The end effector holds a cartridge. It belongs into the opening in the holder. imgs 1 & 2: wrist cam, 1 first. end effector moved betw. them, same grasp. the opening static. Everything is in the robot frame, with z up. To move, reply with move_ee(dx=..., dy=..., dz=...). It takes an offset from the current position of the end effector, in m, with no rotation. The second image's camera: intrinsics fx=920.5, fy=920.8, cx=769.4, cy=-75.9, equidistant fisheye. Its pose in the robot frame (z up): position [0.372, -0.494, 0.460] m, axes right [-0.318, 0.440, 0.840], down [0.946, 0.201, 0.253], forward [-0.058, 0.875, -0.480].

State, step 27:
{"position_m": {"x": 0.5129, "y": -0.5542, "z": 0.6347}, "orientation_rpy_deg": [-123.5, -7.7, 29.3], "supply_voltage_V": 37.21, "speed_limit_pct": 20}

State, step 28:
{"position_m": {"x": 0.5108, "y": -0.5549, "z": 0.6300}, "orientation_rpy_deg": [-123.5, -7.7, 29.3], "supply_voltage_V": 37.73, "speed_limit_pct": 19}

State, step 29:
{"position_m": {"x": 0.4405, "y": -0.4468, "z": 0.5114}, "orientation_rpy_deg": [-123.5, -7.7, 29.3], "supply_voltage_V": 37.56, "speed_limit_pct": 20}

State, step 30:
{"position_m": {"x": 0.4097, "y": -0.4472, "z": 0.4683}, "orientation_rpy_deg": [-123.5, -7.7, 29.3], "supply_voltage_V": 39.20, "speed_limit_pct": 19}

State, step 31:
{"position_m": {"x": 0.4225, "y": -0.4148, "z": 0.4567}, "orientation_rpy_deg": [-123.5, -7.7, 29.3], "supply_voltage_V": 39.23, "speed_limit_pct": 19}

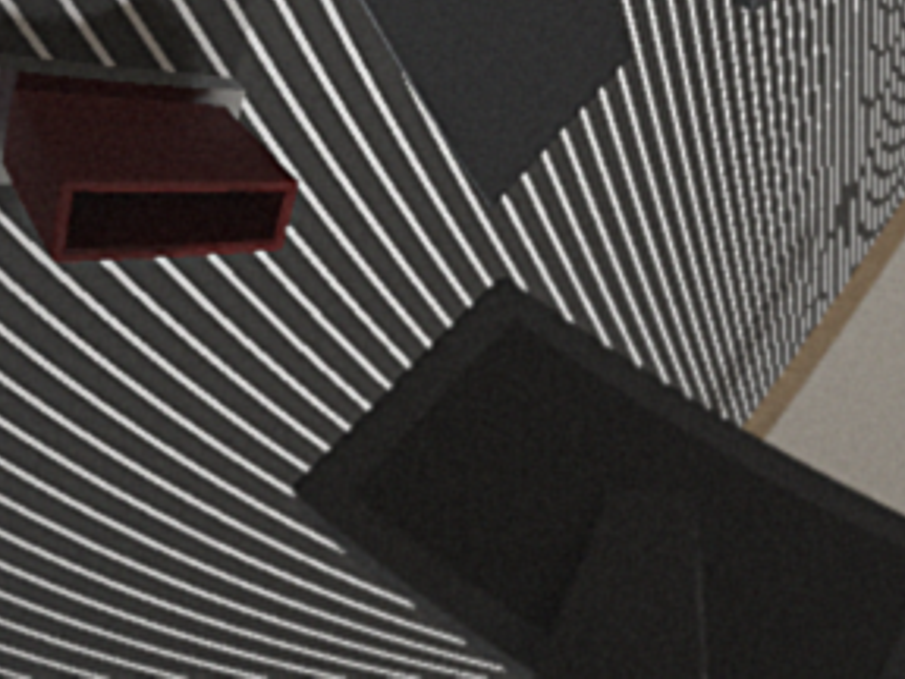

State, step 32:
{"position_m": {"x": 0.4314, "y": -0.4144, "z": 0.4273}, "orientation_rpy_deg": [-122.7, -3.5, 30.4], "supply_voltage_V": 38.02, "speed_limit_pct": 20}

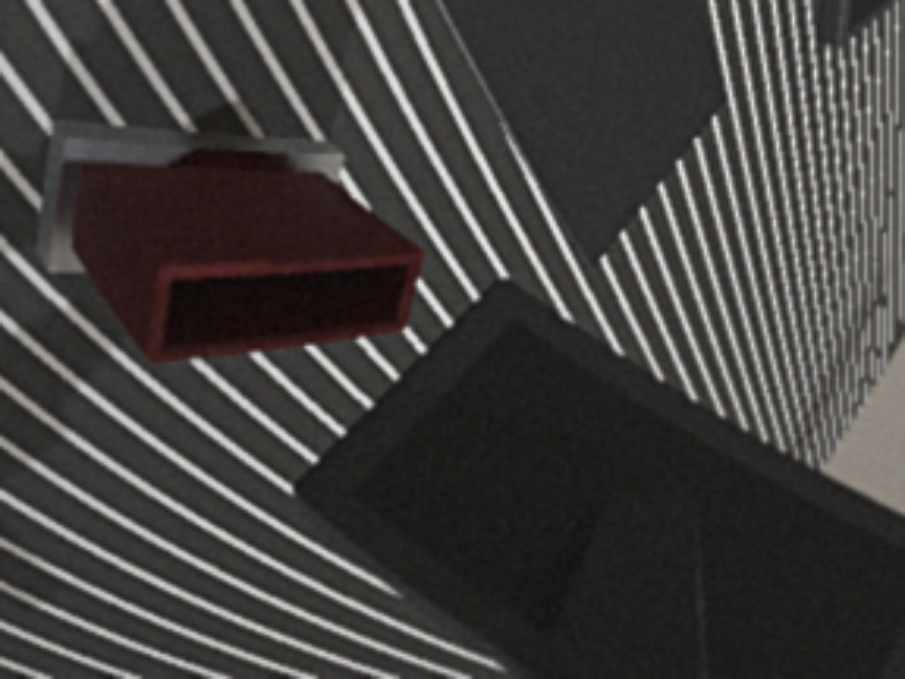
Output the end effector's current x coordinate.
0.4314
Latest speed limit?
20%
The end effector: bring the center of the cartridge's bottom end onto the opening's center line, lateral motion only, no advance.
move_ee(dx=0.0026, dy=0.0019, dz=0.0000)
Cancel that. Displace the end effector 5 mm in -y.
move_ee(dx=0.0000, dy=-0.0050, dz=0.0000)
